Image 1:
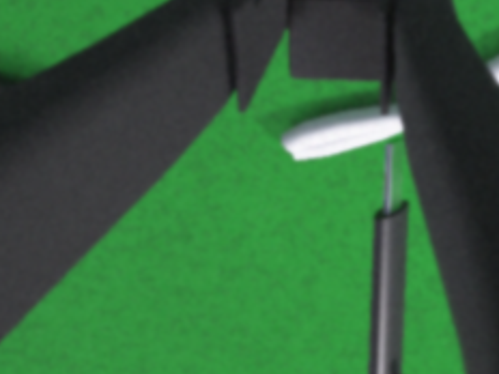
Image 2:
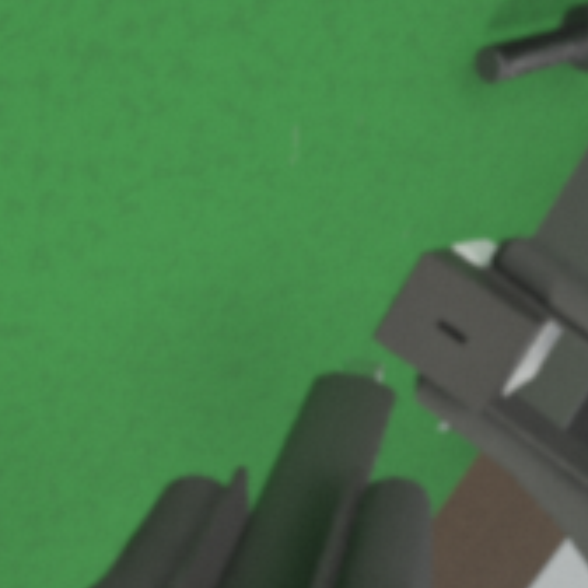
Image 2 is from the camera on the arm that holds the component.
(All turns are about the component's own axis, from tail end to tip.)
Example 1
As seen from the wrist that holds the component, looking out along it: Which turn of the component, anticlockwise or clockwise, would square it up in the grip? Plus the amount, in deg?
10.5 degrees anticlockwise
